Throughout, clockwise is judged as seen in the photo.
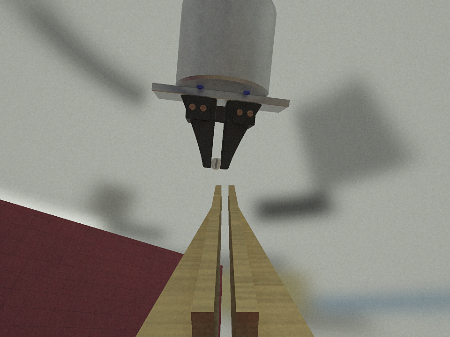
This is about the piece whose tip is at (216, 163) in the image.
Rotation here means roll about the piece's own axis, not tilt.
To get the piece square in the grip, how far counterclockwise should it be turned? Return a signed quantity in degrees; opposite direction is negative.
+5
